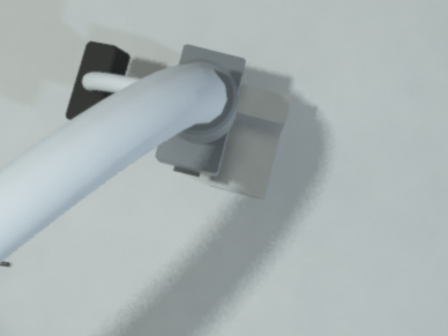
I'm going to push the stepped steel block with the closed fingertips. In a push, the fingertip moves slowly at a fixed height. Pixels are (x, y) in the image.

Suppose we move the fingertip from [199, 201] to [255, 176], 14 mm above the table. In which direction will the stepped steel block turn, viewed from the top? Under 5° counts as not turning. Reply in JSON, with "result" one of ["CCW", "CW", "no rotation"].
{"result": "CCW"}
